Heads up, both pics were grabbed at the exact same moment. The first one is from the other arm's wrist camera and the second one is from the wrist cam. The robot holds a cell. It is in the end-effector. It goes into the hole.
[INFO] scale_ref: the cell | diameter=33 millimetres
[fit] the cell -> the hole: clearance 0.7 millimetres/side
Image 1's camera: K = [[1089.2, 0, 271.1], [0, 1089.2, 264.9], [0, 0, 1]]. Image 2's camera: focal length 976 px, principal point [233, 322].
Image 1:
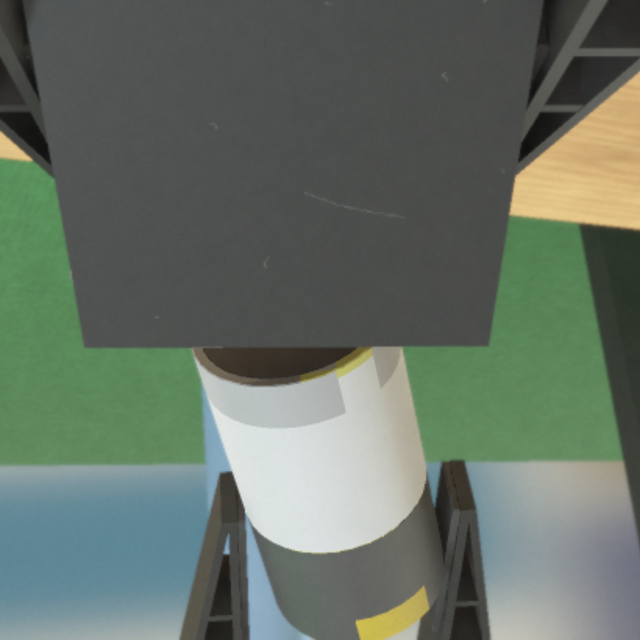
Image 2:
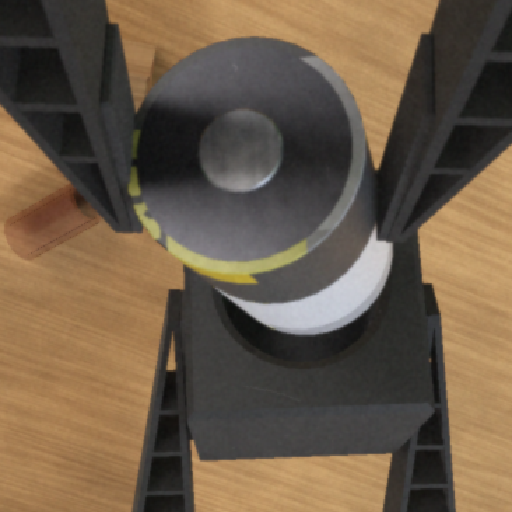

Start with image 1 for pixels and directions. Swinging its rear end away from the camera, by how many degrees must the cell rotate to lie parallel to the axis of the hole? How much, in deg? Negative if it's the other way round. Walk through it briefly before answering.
Leading end at [289, 317]
50 mm back along its center line: [347, 533]
If it were straight, that would be at [291, 510]
The difference has a component of 27.2 px nearer to the camera
At about 4.42 px/mm, that's 27.2 / 4.42 = 6.2 mm
Its rear end leans asin(6.2 / 50) = 7° that way, so its leading end points further from the camera
So: 7
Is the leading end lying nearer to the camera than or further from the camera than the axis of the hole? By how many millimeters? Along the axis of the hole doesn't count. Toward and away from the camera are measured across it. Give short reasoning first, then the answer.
Image 1: leading end at [289, 317], hole at [289, 217]
Image 2: leading end at [306, 250], hole at [301, 281]
Let g be the gap along the axis, d the offset away from image 1's camera, and s the offset to the right in image 1
s ≈ 0.0 mm
In image 1 it looks 15.9 mm out along the axis: 0.79 g - 0.61 d = 15.9
In image 2 it looks 6.0 mm out along the axis: 0.32 g + 0.93 d - 0.2 s = 6.0
Solving: g = 19.8 mm, d = -0.4 mm
So: Nearer, 0.4 mm
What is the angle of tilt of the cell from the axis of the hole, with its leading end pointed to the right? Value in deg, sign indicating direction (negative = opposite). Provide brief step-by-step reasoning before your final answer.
Leading end at [289, 317]
50 mm back along its center line: [347, 533]
If it were straight, that would be at [291, 510]
The difference has a component of 55.5 px to the right
At about 5.36 px/mm, that's 55.5 / 5.36 = 10.4 mm
Its rear end leans asin(10.4 / 50) = 12° that way, so its leading end points to the left
So: -12
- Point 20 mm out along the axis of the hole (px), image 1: [290, 316]
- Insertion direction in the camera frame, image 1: [-0.02, -0.76, -0.65]
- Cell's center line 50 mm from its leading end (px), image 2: [257, 176]
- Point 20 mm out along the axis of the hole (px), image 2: [306, 248]
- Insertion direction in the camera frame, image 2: [0.01, 0.28, 0.96]
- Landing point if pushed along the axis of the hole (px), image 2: [301, 283]
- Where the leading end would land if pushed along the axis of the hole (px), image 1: [289, 219]
